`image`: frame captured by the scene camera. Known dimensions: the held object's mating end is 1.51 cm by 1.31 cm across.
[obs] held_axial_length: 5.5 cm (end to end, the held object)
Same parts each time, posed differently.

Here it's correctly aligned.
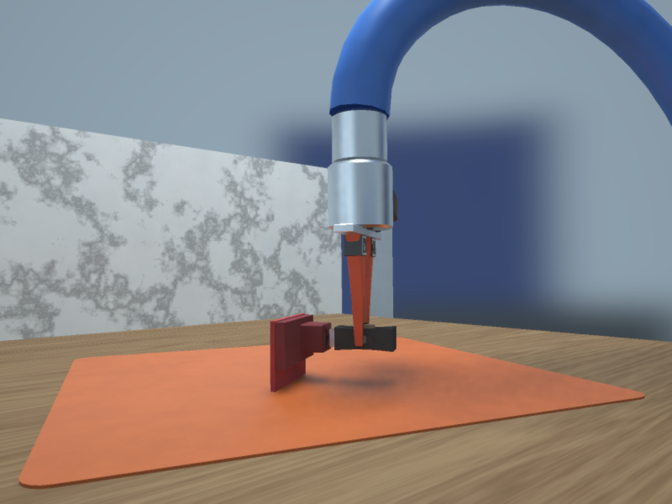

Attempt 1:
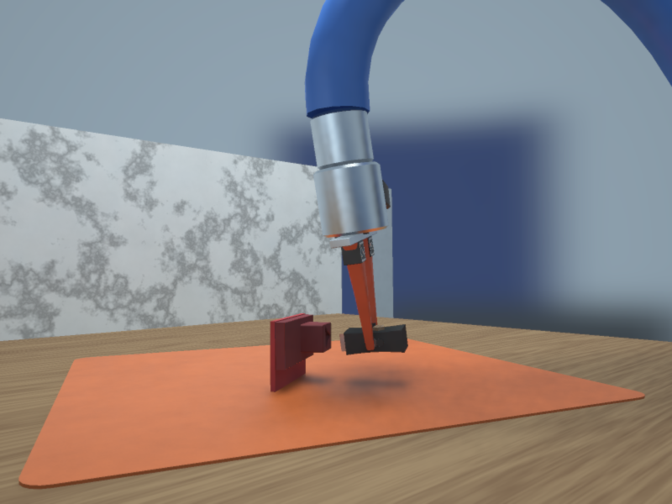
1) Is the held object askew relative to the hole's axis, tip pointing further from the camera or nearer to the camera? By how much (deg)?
3 degrees further
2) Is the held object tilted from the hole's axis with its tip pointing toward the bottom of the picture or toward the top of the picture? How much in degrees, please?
4 degrees down
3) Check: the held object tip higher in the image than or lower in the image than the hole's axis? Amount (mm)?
3 mm lower
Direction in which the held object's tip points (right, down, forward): [-0.95, 0.10, 0.29]

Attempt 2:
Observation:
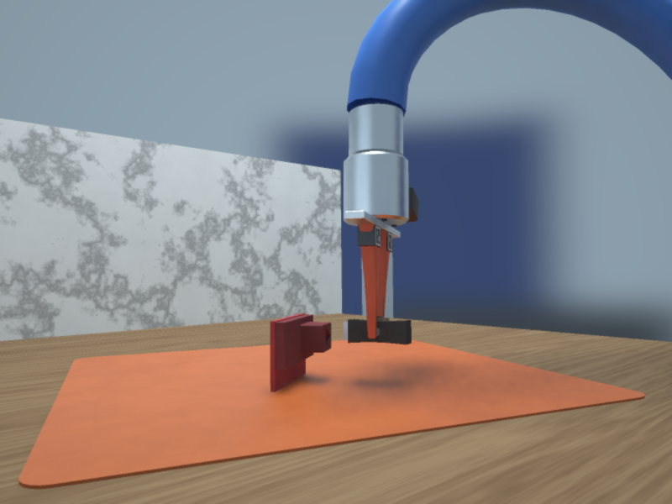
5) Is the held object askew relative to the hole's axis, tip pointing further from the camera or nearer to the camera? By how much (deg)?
5 degrees further
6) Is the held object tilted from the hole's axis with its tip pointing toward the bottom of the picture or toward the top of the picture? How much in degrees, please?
0 degrees
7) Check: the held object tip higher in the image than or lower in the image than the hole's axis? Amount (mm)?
6 mm higher
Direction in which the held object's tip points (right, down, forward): [-0.94, 0.03, 0.34]

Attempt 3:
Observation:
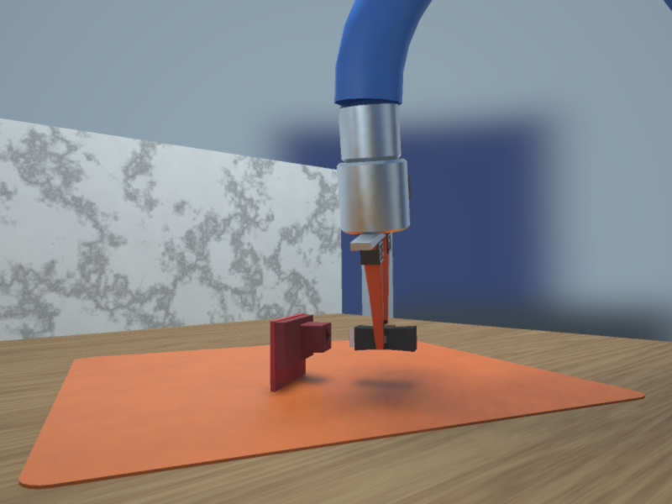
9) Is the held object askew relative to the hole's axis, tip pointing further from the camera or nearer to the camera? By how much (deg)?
0 degrees
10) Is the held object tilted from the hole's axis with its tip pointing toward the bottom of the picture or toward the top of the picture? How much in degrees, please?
0 degrees
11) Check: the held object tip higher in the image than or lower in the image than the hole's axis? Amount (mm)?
0 mm
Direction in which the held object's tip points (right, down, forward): [-0.97, 0.03, 0.26]

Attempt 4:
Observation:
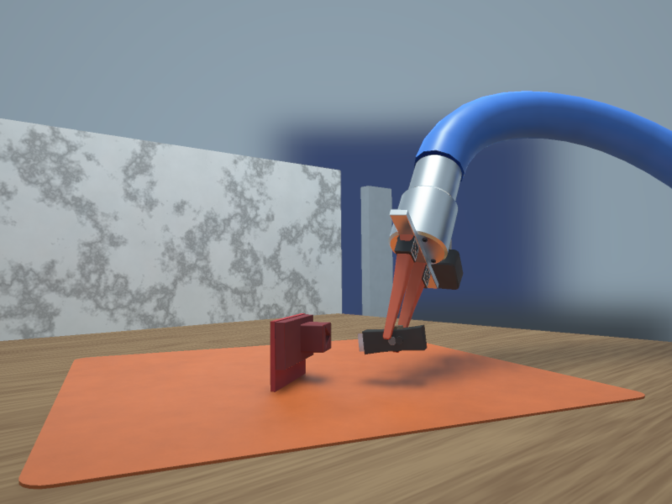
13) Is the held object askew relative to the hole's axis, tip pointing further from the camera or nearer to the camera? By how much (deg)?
3 degrees further
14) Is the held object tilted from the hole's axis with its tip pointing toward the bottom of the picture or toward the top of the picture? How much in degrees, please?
5 degrees down
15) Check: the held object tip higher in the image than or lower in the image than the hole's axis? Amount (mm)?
4 mm lower
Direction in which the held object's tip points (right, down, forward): [-0.95, 0.12, 0.29]

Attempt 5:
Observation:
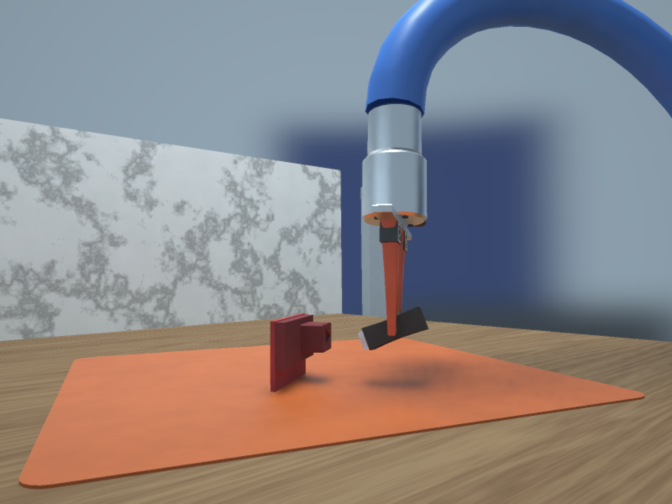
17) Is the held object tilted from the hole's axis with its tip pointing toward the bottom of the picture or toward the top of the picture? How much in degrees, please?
22 degrees down
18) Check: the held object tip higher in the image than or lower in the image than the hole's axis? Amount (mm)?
3 mm lower
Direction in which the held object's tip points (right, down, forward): [-0.90, 0.39, 0.22]

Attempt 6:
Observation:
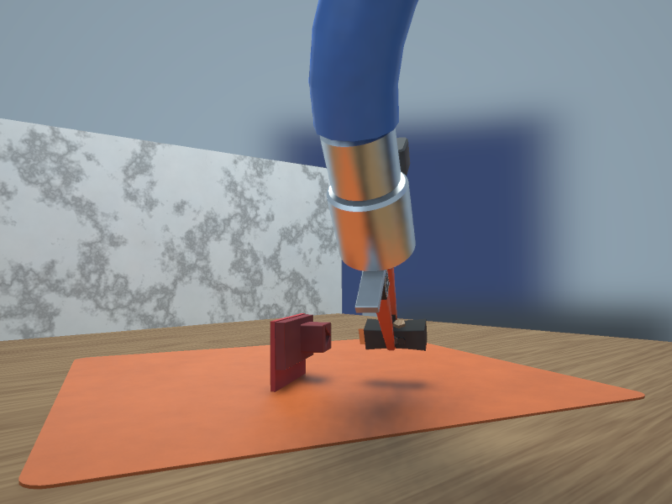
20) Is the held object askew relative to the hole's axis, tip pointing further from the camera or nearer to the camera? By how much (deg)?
0 degrees
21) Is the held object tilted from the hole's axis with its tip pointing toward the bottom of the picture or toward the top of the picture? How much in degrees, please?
1 degree down
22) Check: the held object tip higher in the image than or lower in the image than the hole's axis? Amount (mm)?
3 mm higher
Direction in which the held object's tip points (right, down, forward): [-0.97, 0.03, 0.25]

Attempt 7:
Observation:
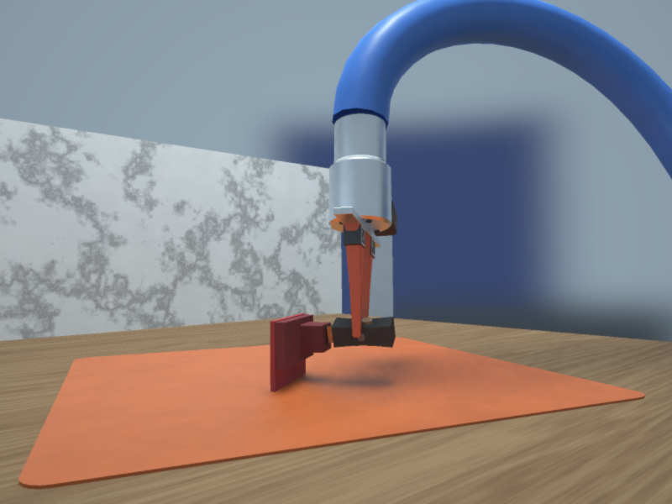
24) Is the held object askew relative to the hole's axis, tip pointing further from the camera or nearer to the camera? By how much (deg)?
0 degrees
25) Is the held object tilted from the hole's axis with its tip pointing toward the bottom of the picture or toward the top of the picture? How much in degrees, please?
2 degrees down
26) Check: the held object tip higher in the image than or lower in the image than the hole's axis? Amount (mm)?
4 mm higher
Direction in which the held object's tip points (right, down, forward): [-0.96, 0.05, 0.26]
